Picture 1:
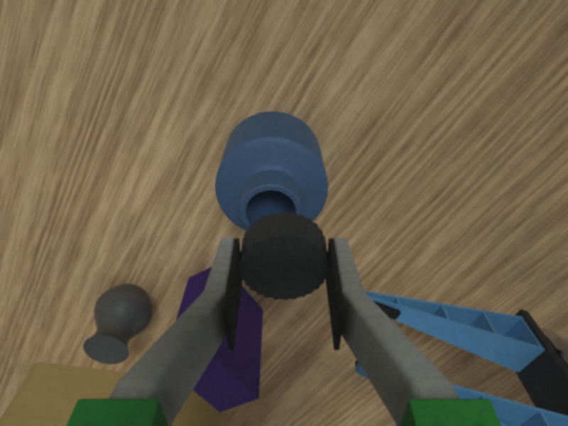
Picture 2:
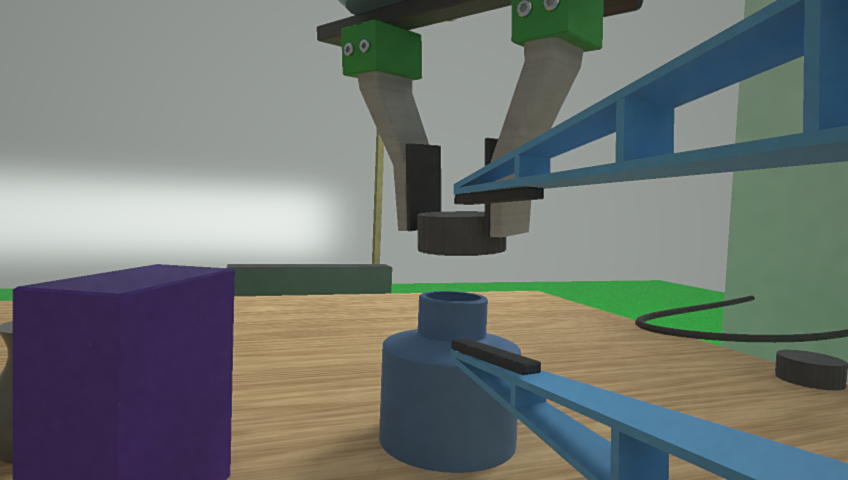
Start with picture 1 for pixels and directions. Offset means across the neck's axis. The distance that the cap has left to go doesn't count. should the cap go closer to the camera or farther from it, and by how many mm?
closer to the camera, 3.3 mm
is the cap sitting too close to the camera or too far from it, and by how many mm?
too far from the camera, 3.3 mm
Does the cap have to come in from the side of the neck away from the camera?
Yes
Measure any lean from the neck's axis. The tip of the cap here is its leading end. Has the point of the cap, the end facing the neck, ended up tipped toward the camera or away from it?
Toward the camera
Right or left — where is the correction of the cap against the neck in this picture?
Left
